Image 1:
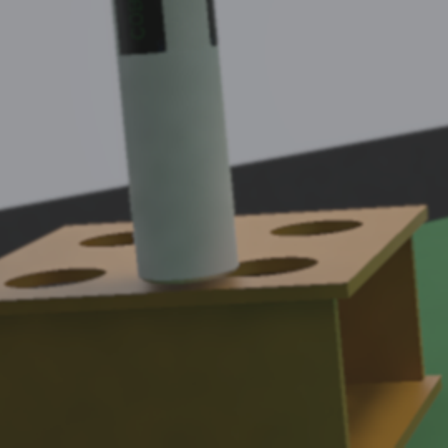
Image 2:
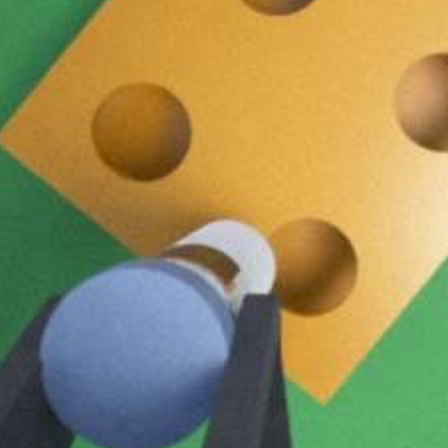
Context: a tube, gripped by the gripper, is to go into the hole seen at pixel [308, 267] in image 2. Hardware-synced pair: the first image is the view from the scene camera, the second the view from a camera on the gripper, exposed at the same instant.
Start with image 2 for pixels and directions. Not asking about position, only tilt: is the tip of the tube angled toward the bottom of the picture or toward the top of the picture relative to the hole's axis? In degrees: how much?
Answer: 0 degrees

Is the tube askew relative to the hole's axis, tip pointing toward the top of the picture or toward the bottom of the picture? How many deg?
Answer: 0 degrees
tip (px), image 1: (188, 274)
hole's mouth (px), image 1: (266, 266)
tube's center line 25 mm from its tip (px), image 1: (177, 152)
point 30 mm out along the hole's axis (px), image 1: (253, 122)
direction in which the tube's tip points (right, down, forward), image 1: [0.08, 0.99, 0.07]
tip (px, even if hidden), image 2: (227, 267)
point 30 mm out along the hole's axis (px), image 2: (298, 288)
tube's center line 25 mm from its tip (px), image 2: (210, 284)
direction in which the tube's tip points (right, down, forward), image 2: [-0.02, -0.05, 1.00]
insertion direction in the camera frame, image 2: [-0.02, -0.05, 1.00]
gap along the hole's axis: 1.2 mm
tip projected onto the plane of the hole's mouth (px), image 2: (228, 266)
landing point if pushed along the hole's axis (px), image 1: (189, 280)
